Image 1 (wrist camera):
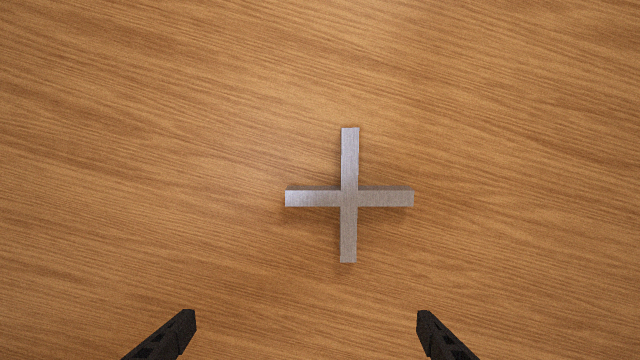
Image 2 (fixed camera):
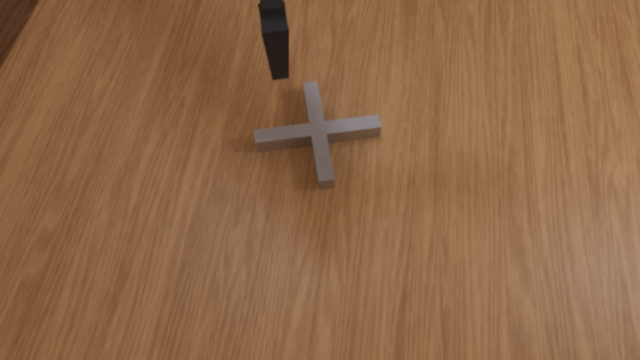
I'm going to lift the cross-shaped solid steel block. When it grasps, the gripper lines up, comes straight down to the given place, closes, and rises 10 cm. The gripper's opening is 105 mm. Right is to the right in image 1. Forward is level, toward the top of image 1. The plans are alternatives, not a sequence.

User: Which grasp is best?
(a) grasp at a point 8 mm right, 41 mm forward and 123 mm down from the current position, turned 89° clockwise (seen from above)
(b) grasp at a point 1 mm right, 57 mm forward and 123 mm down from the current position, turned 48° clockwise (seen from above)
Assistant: (a)
